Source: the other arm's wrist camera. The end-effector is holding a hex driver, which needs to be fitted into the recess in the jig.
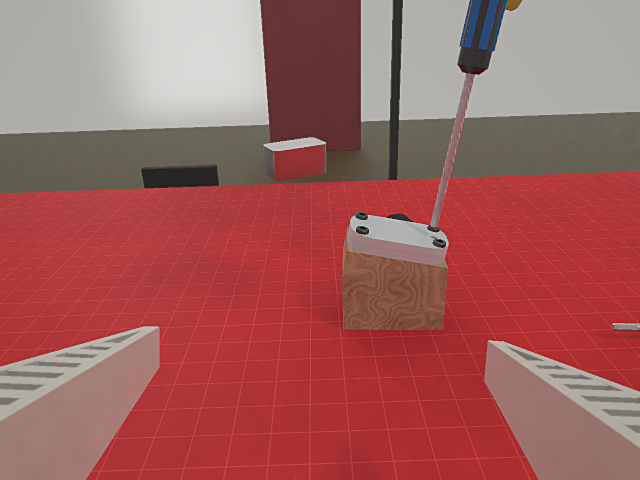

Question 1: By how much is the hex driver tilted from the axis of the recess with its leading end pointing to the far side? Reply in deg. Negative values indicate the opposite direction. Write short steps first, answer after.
If it were straight, the hex driver would be seen about 70° from end-on
It's seen about 73° from end-on
Its back end leans 73 - 70 = 3° to the far side, so its leading end points to the near side
Answer: -3
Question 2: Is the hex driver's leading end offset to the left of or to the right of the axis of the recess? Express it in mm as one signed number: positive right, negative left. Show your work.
Leading end at [433, 226], recess at [433, 237]
Gap along the axis ≈ 5.8 mm
Pushed straight in, it lands at [430, 237]
Its miss has a component of 2.5 px left
Scale that way ≈ 2.11 px/mm
Offset = 2.5 / 2.11 = 1.2 mm
Answer: -1.2
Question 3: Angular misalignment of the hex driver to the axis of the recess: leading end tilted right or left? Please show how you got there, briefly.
Leading end at [433, 226]
50 mm back along its center line: [459, 121]
If it were straight, that would be at [462, 122]
The difference has a component of 3.6 px left
At about 2.32 px/mm, that's 3.6 / 2.32 = 1.6 mm
Its back end leans asin(1.6 / 50) = 2° that way, so its leading end points right
Answer: right
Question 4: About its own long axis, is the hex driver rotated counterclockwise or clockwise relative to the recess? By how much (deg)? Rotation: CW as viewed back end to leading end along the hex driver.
Hard to tell from this view: somewhere between 45° clockwise and 14° counterclockwise. I'd look again from closer, or from another side.
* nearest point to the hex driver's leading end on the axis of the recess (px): [436, 226]
